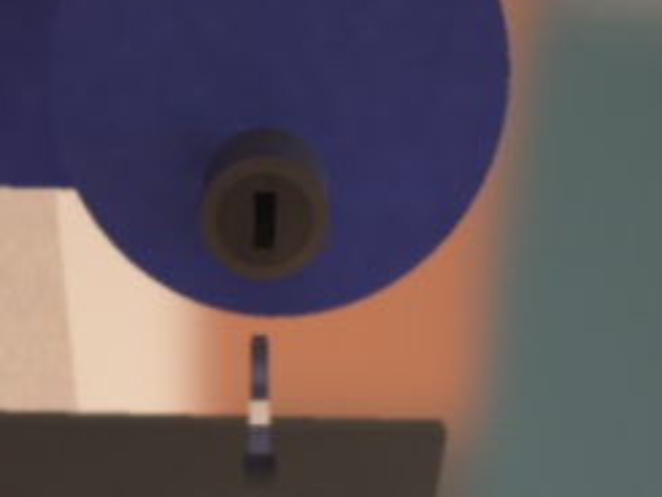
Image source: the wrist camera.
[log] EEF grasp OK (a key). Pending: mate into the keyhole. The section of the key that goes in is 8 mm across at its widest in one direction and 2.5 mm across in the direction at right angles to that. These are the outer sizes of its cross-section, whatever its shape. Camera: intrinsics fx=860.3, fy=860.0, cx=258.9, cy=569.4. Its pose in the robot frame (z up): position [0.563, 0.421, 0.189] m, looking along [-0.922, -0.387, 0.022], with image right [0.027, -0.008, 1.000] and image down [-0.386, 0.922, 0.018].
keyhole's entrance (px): (264, 221)
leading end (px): (259, 341)
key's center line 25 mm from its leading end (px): (259, 461)
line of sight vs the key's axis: 36.2 degrees
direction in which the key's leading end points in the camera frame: [0.00, -0.78, 0.63]

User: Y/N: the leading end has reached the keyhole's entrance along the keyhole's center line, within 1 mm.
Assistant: no
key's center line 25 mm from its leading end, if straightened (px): (259, 460)
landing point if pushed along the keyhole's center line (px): (259, 302)
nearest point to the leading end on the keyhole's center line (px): (265, 260)

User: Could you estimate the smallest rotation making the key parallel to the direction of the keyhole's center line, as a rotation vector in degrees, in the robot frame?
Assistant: [0, 0, -1]

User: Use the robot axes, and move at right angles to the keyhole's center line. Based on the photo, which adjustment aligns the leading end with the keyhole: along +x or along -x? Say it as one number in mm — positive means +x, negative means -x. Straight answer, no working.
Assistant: 12

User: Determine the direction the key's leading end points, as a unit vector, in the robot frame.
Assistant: [-0.28, -0.96, 0.00]

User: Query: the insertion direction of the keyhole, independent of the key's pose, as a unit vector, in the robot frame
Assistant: [-0.29, -0.96, 0.00]

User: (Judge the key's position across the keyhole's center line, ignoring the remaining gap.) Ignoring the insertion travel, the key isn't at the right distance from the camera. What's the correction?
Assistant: Bring it closer to the camera.

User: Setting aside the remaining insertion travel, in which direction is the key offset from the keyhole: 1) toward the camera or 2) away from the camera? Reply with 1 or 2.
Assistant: 2
